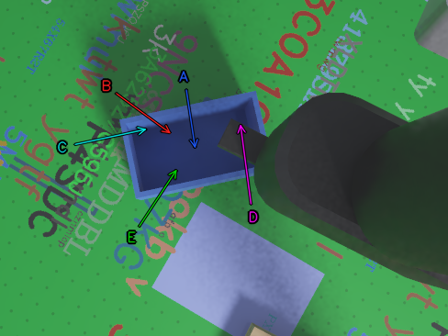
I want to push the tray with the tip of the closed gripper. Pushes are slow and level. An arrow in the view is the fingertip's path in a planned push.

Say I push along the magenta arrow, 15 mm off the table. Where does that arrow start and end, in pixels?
From (251, 204) to (240, 125)

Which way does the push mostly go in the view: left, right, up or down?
up

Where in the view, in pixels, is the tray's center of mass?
(195, 148)

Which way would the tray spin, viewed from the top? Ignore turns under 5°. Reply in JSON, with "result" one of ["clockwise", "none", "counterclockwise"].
{"result": "counterclockwise"}
